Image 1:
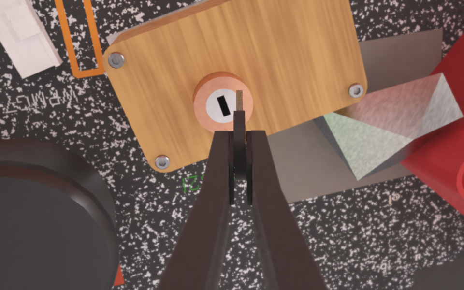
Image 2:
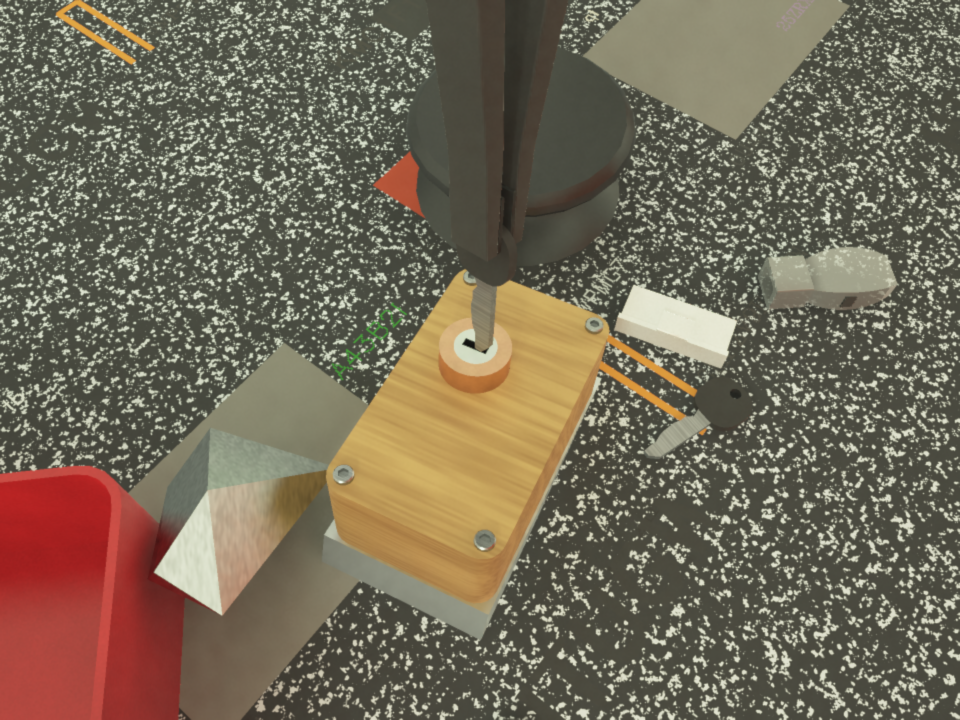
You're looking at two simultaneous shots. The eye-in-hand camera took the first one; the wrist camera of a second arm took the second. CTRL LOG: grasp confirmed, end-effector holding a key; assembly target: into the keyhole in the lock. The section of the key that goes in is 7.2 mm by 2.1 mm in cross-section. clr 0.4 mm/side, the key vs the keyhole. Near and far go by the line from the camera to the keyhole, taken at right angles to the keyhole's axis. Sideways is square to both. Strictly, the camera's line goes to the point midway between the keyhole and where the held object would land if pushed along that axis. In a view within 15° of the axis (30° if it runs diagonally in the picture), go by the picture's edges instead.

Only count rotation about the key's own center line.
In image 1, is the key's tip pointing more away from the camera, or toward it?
away
